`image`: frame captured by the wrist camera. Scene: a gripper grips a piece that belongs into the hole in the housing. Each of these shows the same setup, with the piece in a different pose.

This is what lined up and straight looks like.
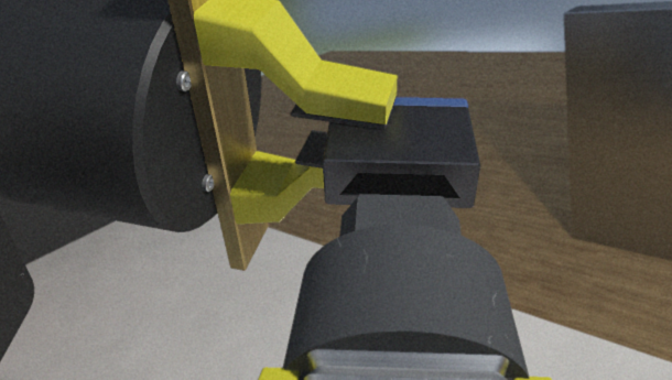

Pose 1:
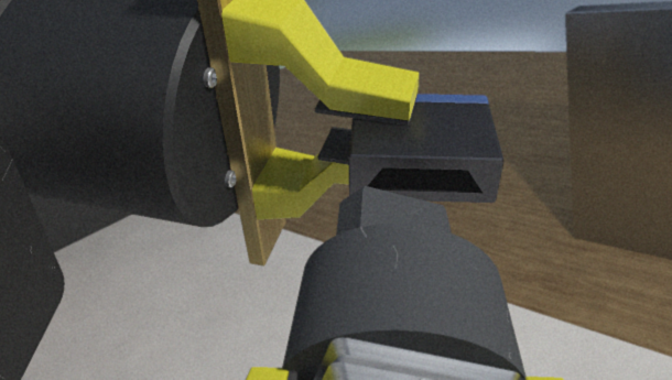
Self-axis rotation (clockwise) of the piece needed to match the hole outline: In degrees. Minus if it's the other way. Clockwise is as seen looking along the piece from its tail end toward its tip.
-17

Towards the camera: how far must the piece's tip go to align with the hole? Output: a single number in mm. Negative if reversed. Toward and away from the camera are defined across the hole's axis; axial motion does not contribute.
-0.8

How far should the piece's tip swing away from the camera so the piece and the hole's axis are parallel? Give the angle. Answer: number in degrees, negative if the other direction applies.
0

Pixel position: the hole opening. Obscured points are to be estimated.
(424, 180)

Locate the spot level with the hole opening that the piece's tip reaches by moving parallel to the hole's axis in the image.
(399, 178)

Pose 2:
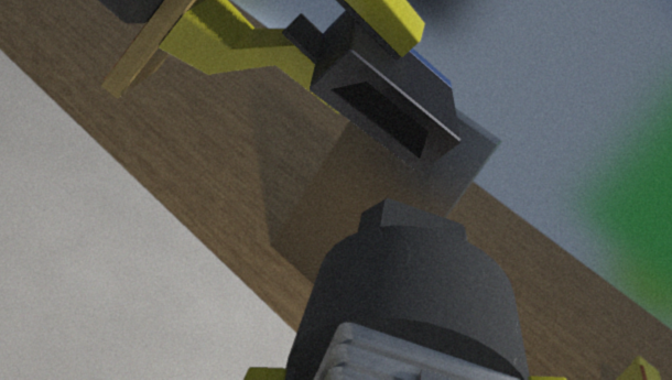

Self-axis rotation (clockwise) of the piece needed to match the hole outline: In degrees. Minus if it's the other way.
25

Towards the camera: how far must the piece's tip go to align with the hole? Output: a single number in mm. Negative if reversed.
19.3

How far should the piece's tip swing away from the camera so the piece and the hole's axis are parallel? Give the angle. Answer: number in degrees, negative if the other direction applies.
-6

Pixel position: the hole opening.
(387, 116)

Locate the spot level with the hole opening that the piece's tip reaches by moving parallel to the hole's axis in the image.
(418, 177)

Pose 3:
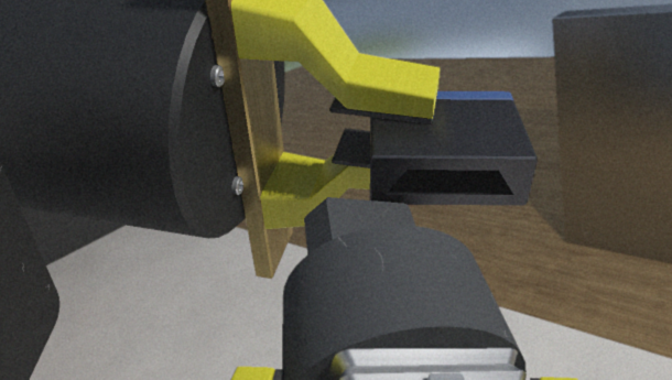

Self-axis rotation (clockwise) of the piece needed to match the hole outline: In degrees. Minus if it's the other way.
-15

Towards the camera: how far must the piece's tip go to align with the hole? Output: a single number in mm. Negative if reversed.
4.4

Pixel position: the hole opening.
(451, 182)

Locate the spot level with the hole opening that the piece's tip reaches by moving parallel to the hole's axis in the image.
(364, 202)

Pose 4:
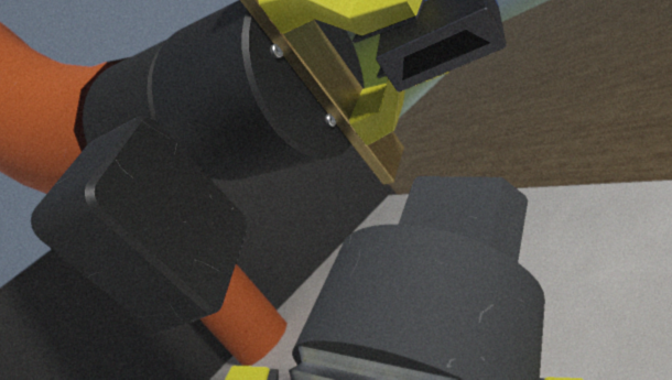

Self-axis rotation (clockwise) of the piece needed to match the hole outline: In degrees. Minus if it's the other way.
-10

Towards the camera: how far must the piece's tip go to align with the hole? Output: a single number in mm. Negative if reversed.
-0.5

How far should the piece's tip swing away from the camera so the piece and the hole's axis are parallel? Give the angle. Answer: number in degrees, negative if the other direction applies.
8

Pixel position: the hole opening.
(439, 53)

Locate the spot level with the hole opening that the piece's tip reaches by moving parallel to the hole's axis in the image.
(455, 51)

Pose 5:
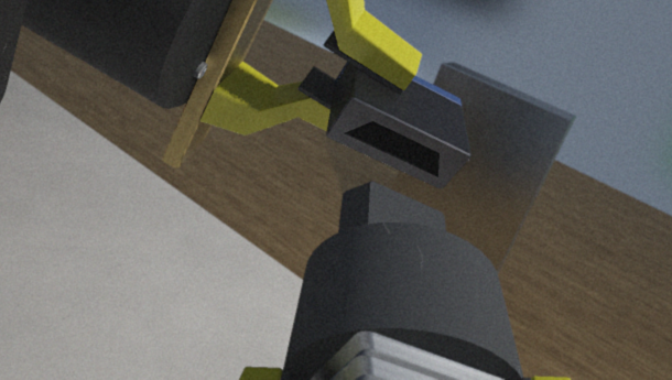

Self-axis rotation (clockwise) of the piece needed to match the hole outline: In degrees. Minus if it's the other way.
0

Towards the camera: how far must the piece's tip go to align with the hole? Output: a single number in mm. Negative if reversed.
-0.2

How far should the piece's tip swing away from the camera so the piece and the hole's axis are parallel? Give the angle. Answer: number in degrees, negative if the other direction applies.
0

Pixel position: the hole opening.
(399, 146)

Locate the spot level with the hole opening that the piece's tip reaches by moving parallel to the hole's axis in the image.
(399, 146)

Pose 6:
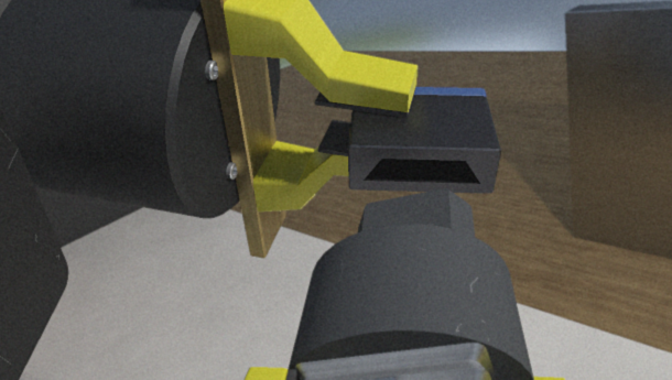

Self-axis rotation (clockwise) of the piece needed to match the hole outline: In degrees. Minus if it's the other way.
19

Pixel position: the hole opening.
(422, 171)

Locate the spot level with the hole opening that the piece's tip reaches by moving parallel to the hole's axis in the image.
(408, 171)
